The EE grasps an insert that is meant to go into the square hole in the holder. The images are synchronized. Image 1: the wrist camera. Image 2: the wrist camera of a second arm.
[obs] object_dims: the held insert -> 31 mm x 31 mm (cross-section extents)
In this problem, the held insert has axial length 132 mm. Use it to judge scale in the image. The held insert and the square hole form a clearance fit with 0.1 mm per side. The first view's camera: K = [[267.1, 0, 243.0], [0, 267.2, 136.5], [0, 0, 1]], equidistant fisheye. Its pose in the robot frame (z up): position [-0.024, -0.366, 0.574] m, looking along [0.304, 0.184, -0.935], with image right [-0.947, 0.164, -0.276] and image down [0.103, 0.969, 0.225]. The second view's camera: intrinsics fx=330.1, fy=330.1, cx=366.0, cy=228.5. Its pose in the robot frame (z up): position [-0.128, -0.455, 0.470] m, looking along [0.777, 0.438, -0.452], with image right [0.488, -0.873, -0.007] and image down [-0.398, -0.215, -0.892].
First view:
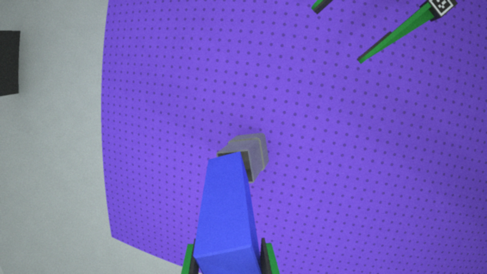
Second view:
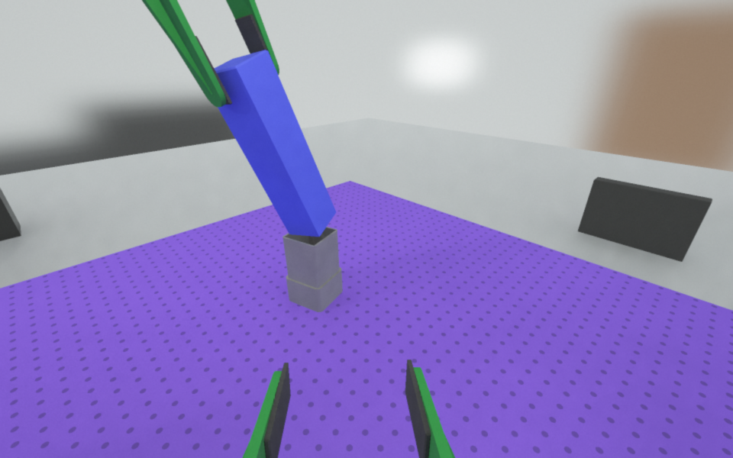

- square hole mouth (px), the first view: [235, 167]
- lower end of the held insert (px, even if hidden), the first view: [228, 169]
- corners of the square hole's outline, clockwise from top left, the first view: [217, 153], [247, 150], [252, 181], [223, 182]
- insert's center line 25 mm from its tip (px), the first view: [228, 181]
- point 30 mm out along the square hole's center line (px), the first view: [224, 178]
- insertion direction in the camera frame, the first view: [0.28, -0.22, 0.93]
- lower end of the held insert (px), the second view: [313, 224]
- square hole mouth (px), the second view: [310, 233]
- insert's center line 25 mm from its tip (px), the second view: [302, 200]
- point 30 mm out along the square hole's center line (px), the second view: [307, 200]
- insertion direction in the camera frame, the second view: [0.01, 0.89, 0.45]
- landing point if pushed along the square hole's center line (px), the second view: [314, 231]
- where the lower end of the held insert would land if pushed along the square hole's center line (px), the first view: [231, 167]

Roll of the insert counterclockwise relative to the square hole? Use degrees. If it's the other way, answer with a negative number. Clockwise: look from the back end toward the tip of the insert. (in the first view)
4

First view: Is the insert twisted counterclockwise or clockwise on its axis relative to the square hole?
counterclockwise

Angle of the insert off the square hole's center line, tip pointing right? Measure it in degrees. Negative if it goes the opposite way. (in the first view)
-19

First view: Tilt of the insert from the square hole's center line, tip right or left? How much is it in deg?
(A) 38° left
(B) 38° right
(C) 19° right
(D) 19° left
D

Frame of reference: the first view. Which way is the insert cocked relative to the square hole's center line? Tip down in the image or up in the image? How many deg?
5° up

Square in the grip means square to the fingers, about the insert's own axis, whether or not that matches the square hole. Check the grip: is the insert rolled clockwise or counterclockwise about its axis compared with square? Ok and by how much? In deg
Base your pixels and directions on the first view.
15° counterclockwise
